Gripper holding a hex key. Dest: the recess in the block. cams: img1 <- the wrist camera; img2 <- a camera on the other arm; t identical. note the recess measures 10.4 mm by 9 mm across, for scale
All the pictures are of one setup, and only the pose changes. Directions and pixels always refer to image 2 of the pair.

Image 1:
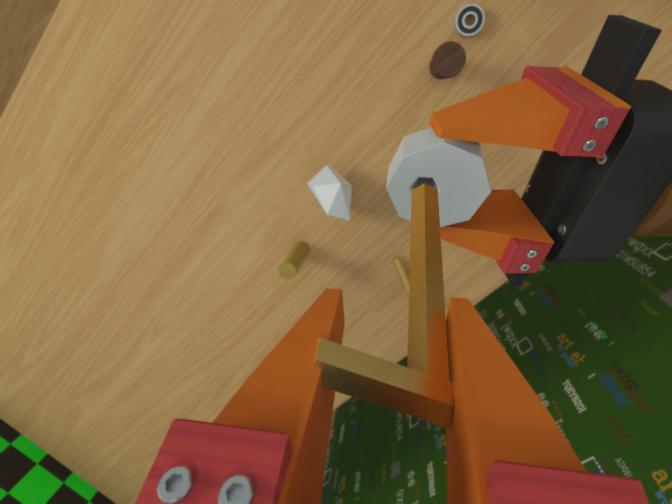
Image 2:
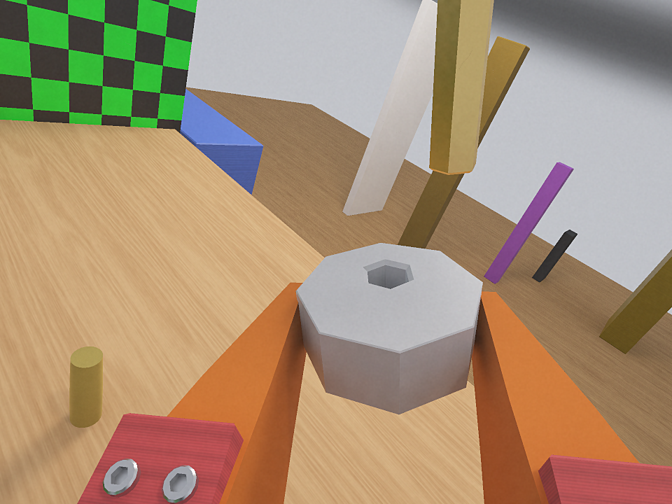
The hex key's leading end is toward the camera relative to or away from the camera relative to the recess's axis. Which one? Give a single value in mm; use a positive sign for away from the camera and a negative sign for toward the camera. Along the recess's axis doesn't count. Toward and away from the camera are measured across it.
3.6
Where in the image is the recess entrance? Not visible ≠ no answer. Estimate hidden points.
[387, 273]
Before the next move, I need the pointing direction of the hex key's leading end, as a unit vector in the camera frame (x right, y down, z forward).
[0.06, 0.87, 0.49]

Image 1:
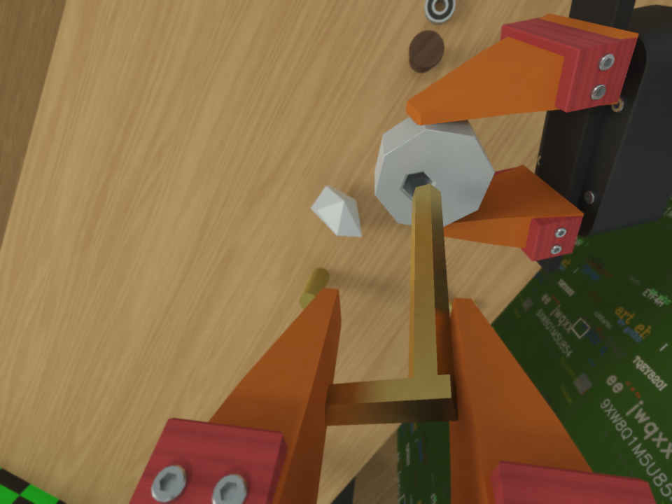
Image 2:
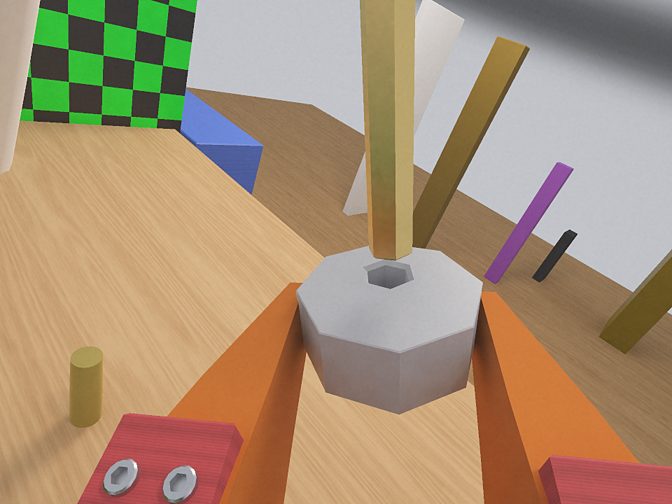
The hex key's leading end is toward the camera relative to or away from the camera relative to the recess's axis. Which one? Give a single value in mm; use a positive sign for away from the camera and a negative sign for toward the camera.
-2.2
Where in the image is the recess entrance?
[387, 273]
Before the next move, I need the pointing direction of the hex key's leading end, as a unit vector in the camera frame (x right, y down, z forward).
[0.07, 0.91, 0.41]

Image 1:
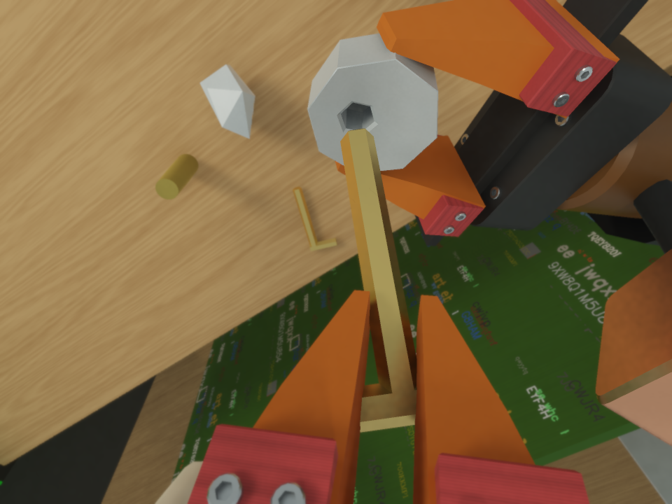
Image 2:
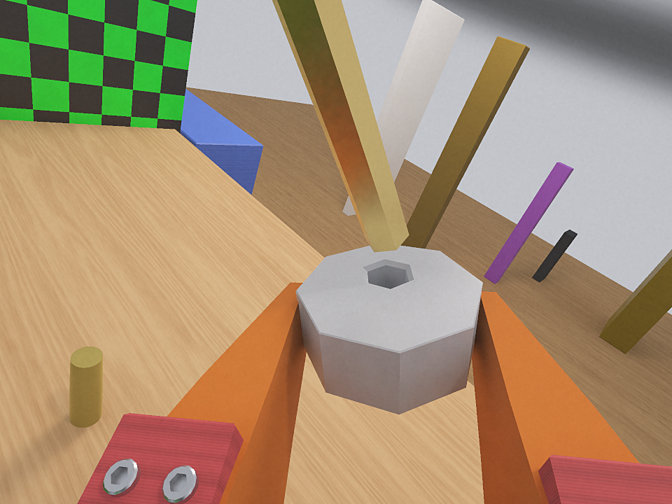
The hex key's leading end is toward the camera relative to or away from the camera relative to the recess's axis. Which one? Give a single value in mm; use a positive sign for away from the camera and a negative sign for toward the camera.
0.2
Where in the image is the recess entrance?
[387, 273]
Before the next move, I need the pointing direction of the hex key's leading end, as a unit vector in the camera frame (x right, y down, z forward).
[0.32, 0.69, 0.65]
